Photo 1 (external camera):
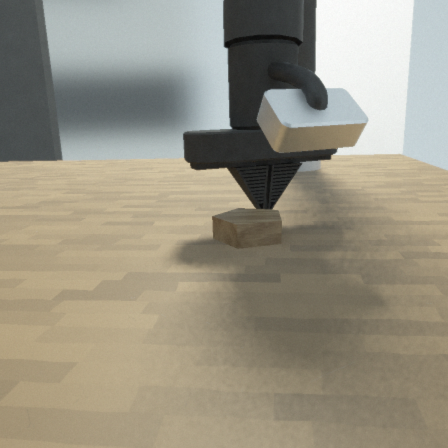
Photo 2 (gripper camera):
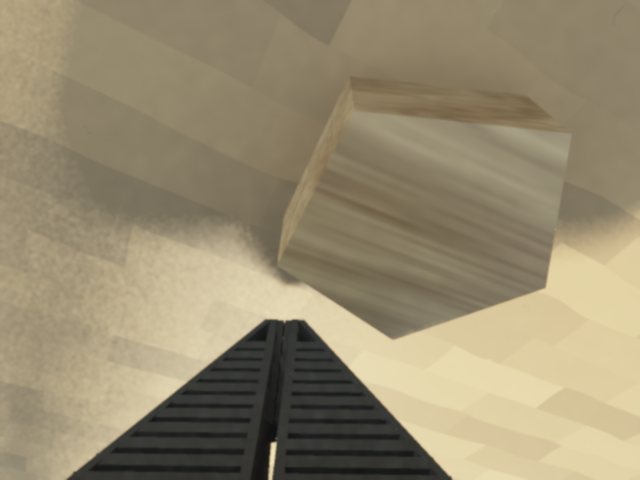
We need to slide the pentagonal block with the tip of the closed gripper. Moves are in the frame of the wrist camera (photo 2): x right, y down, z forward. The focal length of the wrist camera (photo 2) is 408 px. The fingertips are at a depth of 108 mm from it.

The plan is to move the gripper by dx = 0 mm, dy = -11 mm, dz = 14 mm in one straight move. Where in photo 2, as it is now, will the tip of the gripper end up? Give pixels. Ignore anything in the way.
(290, 283)

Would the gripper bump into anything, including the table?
Yes.

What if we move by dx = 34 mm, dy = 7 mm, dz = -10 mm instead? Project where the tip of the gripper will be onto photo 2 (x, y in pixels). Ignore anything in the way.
(424, 367)

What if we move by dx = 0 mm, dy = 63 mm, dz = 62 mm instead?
(298, 448)

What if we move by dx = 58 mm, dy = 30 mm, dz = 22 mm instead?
(475, 409)
